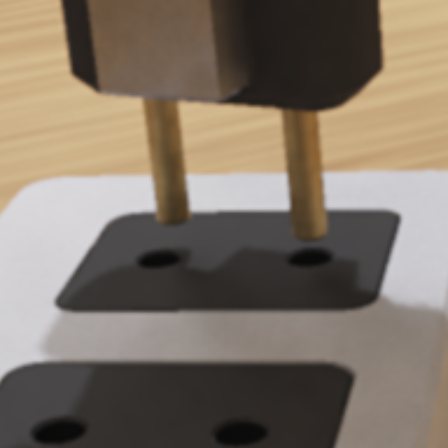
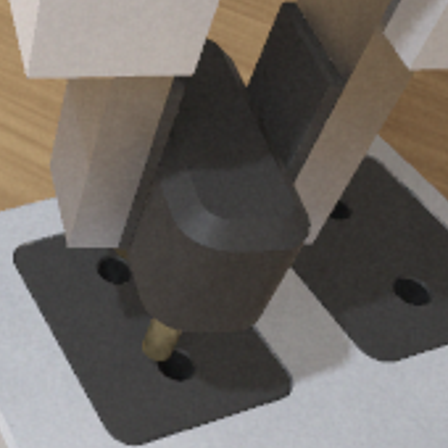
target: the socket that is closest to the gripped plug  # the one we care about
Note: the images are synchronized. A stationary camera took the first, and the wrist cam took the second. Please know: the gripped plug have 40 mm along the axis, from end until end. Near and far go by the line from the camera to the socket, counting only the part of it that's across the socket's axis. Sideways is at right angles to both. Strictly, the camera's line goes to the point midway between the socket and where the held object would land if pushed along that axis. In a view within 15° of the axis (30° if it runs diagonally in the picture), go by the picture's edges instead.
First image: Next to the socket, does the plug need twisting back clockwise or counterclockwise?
counterclockwise
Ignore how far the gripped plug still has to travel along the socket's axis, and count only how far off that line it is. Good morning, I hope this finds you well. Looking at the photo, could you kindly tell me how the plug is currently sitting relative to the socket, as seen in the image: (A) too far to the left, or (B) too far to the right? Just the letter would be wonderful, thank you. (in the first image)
B
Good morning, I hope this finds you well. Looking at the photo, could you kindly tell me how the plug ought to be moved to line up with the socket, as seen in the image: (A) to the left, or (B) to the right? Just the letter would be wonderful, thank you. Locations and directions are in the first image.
A
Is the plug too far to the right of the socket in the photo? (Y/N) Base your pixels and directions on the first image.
Y
